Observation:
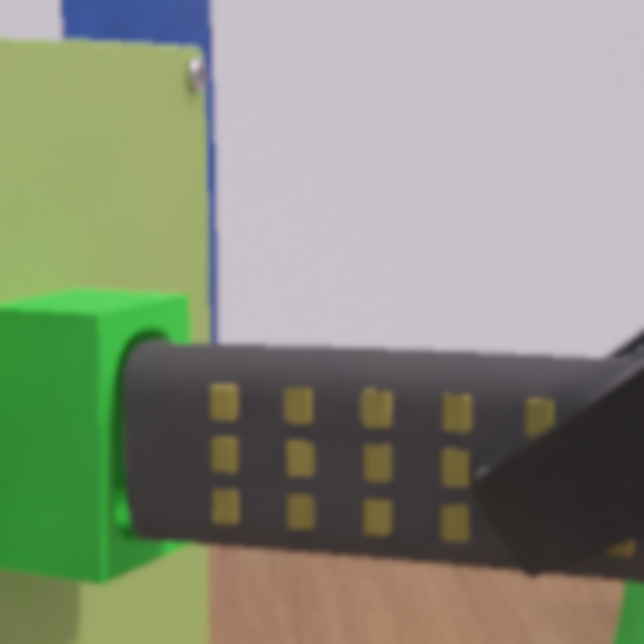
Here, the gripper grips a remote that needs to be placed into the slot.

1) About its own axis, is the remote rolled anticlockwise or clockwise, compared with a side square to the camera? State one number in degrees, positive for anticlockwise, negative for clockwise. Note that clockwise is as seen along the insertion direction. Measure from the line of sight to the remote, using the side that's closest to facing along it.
+9
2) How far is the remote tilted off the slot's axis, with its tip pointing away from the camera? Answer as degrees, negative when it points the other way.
-4
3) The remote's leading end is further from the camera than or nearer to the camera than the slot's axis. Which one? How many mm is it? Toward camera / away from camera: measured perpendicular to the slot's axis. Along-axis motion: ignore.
Nearer, 4 mm
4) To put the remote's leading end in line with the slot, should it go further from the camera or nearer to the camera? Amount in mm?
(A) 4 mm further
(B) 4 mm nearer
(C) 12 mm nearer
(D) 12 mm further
A
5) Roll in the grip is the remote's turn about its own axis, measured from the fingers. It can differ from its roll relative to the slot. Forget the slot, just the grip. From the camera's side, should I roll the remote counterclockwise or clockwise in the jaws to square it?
counterclockwise
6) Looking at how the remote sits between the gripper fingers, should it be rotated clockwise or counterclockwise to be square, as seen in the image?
Counterclockwise
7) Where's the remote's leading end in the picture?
(147, 441)
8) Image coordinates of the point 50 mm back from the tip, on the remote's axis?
(452, 457)
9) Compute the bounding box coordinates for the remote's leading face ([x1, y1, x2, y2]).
[122, 345, 170, 537]
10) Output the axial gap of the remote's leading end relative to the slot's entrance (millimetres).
2 mm
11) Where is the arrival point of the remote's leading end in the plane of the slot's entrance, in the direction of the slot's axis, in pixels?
(136, 440)
